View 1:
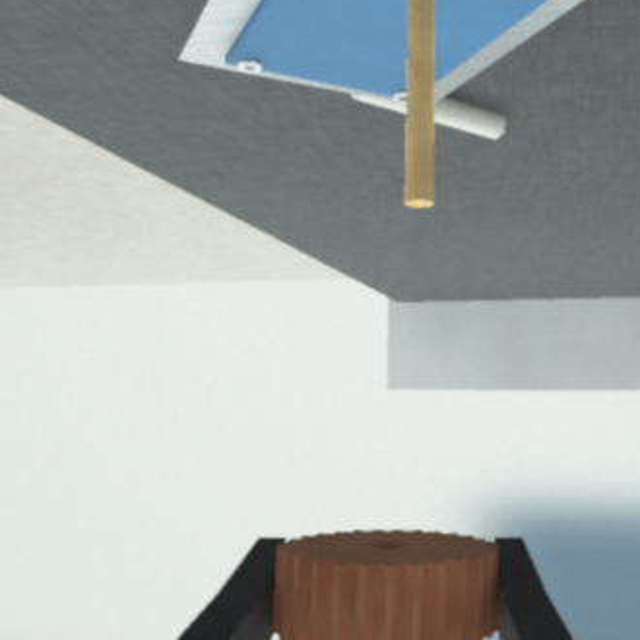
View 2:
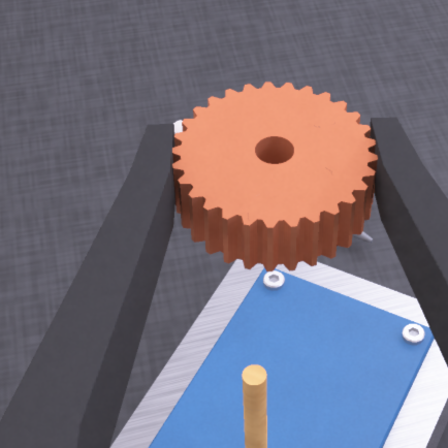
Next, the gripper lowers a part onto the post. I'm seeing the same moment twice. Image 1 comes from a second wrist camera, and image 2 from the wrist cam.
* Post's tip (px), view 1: [419, 203]
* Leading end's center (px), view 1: [388, 544]
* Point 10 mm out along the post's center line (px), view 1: [418, 255]
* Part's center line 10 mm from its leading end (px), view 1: [386, 610]
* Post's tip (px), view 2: [254, 374]
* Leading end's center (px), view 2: [274, 194]
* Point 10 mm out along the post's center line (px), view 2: [253, 349]
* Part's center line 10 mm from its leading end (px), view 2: [274, 157]
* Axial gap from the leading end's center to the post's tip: 60 mm
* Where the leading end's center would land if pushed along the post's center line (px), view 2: [274, 374]
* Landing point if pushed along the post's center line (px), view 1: [395, 203]
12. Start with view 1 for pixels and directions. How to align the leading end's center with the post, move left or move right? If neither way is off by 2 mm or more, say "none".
Right
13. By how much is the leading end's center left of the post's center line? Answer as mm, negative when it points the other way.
5
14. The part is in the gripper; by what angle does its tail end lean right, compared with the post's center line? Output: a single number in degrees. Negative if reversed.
-0.6
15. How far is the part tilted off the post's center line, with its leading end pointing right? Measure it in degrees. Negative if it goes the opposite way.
0.6
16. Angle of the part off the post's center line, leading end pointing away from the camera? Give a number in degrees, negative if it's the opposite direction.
0.5
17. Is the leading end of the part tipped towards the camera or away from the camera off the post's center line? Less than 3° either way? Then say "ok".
ok
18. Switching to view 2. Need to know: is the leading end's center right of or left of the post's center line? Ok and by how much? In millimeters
5 mm right
